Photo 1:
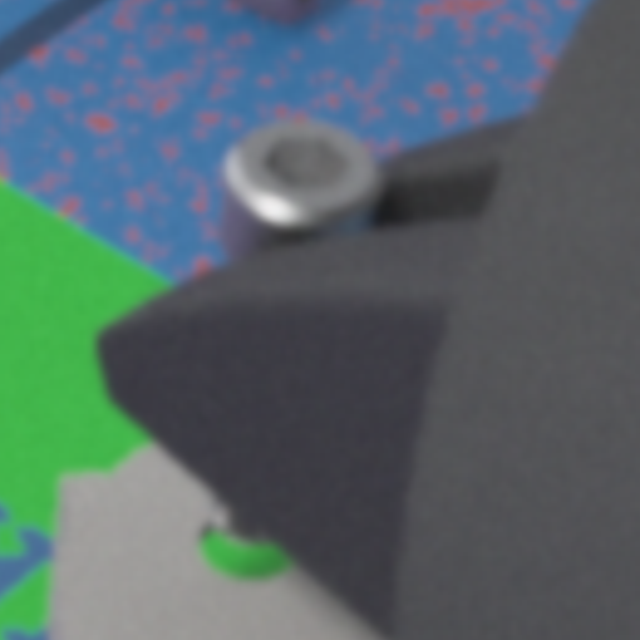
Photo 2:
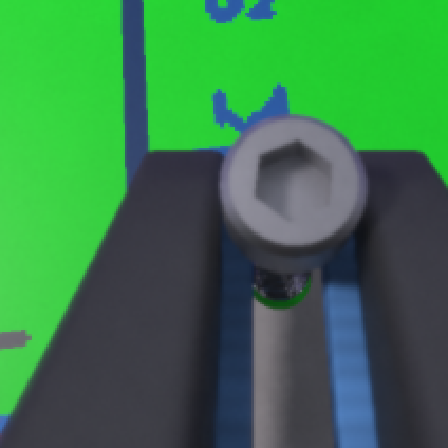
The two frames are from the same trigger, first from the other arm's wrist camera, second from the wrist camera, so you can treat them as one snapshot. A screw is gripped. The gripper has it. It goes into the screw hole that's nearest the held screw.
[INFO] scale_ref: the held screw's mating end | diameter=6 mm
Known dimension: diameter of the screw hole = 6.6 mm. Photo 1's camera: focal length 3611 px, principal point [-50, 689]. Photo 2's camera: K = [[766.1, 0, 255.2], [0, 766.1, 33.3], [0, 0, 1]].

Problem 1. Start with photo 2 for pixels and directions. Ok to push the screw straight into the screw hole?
Yes. It's lined up and straight, so slide it straight in.
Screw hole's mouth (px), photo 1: [248, 544]
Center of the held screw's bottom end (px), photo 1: [252, 517]
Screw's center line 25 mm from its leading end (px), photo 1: [296, 227]
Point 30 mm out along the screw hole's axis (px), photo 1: [300, 197]
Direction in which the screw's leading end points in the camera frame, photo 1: [-0.04, 0.66, 0.75]
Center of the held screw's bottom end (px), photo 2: [279, 270]
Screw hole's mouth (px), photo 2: [279, 275]
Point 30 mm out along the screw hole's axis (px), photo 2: [291, 191]
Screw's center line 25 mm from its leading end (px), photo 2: [290, 201]
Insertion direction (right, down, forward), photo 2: [0.00, 0.46, 0.89]
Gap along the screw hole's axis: 2.7 mm
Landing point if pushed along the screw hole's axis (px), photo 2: [278, 275]
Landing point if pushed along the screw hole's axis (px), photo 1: [247, 545]
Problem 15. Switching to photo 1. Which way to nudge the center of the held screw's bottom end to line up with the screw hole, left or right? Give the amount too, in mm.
0.0 mm
